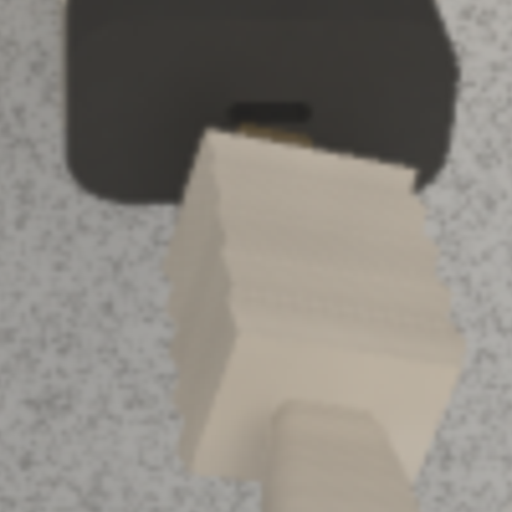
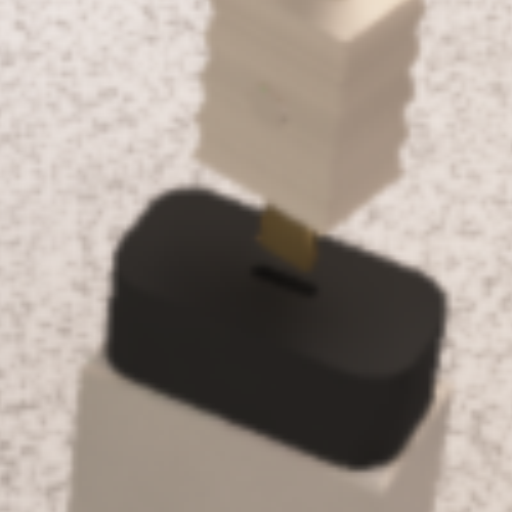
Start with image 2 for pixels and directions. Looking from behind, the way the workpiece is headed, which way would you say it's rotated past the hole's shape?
Clockwise.
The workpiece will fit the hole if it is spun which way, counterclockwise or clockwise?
counterclockwise
